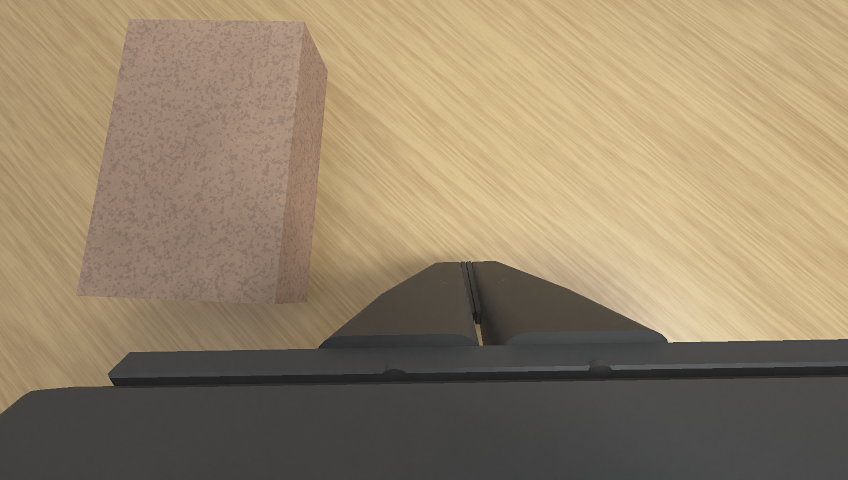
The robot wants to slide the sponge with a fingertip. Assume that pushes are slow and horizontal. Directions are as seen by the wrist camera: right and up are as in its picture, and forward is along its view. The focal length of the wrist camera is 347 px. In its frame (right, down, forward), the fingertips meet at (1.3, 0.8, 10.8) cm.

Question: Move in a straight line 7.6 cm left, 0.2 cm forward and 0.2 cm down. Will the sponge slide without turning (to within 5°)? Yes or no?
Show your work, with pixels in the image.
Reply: The push goes from (465, 266) to (224, 271).
In the image, it goes mostly left.
The center of mass is at (221, 166). Projected to the push's height, it's at (215, 162).
The push's line passes below the center of mass.
Pushing left, below the center of mass, turns it clockwise.
Answer: No

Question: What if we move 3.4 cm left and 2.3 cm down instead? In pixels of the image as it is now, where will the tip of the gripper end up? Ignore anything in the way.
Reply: (357, 341)

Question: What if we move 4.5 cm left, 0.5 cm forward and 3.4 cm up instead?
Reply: (325, 162)
